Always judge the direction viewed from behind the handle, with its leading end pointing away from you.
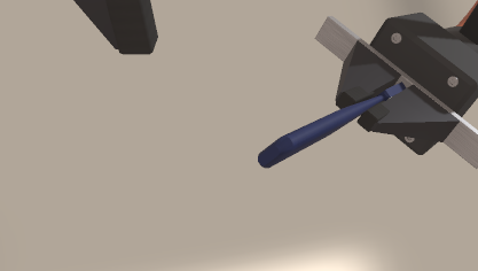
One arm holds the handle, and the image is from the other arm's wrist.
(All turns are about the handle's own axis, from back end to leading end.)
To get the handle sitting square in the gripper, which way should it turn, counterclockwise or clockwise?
Clockwise
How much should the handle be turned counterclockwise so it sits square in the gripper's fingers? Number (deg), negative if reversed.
-18
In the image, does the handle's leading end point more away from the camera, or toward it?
Toward
